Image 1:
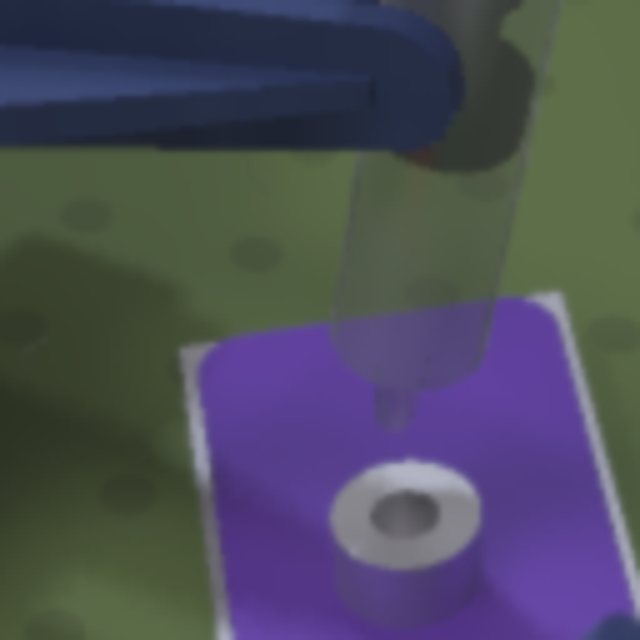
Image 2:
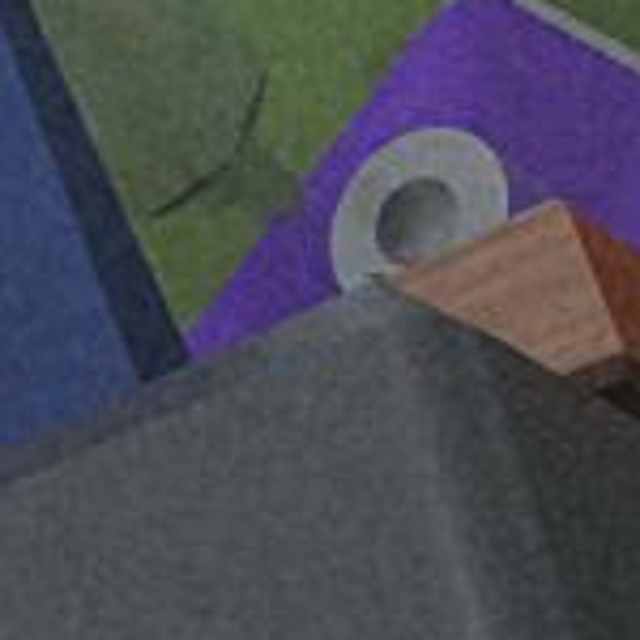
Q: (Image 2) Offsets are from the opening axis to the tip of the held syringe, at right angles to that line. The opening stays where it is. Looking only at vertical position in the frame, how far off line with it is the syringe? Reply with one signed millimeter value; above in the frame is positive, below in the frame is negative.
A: -5.1 mm
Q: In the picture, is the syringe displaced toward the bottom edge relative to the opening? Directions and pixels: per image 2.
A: Yes
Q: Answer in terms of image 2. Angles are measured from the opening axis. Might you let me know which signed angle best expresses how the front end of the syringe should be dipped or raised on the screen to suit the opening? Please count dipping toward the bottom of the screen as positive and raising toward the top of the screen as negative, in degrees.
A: -4°
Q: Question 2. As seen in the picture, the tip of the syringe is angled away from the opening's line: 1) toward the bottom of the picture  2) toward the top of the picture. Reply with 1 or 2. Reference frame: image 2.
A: 1
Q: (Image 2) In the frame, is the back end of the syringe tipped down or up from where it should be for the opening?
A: up
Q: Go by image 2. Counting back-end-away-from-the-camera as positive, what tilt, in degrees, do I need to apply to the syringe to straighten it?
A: -9 degrees
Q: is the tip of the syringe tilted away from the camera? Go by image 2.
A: no
